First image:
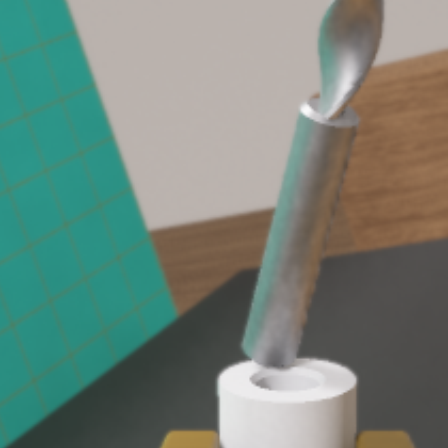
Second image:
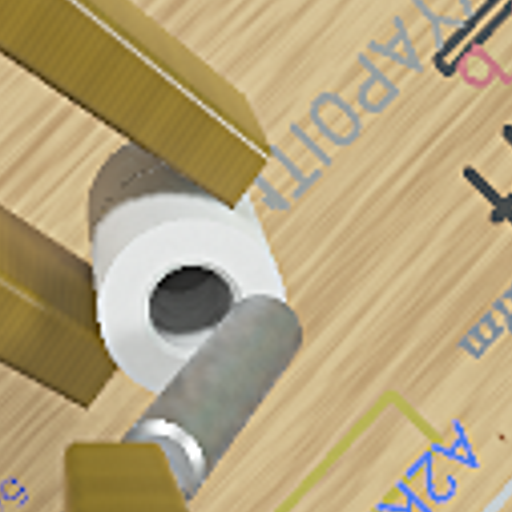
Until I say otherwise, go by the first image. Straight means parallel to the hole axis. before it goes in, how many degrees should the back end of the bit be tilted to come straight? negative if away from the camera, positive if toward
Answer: -15°

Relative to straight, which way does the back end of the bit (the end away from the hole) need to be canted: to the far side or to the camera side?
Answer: Far side

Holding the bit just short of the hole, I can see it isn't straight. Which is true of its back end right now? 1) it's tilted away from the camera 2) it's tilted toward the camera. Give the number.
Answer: 2

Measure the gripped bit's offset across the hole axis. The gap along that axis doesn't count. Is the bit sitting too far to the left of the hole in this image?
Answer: Yes

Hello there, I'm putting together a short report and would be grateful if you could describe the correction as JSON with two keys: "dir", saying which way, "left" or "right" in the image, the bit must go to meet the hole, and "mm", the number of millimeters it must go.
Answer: {"dir": "right", "mm": 1.9}

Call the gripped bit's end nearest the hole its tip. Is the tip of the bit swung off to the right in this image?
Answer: No.

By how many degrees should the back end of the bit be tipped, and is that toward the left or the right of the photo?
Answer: 12°, toward the left.

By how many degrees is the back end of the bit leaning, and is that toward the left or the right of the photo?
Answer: 12°, toward the right.

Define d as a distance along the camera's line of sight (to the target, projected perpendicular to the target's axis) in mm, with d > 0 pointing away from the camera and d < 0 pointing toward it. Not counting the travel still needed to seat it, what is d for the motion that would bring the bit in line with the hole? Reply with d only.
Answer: -4.8

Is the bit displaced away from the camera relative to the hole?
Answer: Yes
